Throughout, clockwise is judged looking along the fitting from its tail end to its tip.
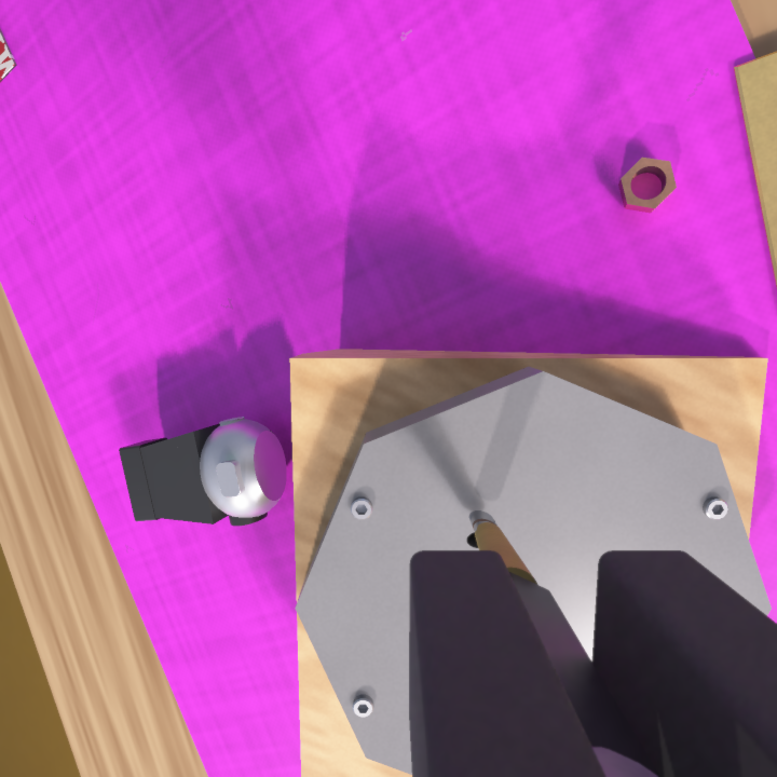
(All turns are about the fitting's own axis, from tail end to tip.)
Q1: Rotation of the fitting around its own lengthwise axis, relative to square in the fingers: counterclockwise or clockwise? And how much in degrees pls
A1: clockwise, 26°
